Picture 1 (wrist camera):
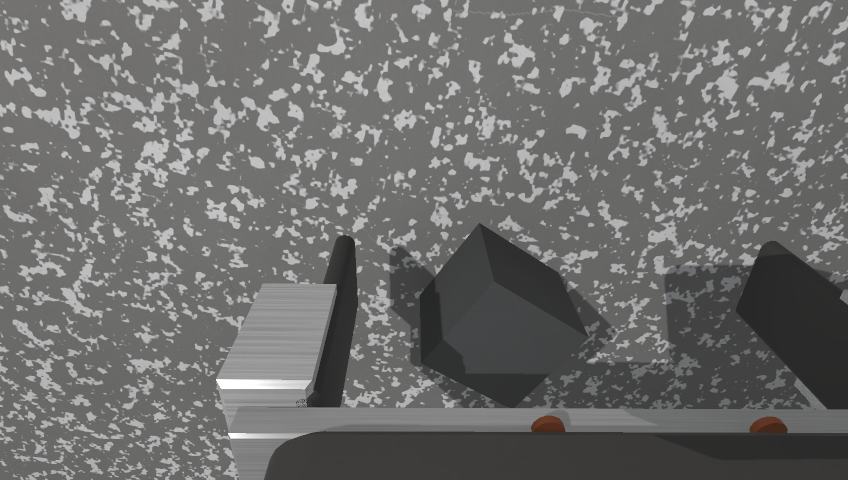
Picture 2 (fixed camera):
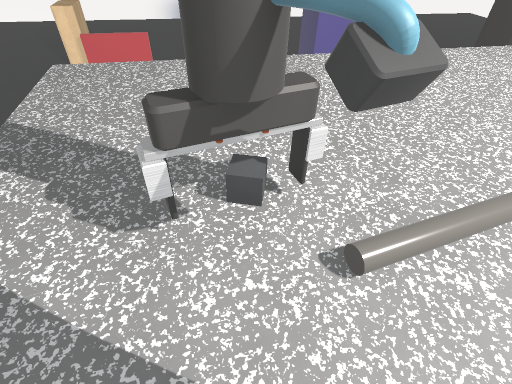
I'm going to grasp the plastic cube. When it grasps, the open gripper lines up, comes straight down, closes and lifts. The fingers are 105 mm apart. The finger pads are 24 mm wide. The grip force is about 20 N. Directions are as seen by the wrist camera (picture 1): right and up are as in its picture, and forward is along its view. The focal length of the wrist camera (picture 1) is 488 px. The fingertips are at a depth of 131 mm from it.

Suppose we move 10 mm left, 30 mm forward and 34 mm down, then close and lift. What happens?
It slips out as the fingers close.

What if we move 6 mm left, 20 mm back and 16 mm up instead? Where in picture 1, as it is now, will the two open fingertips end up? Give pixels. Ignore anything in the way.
[318, 208] and [774, 215]
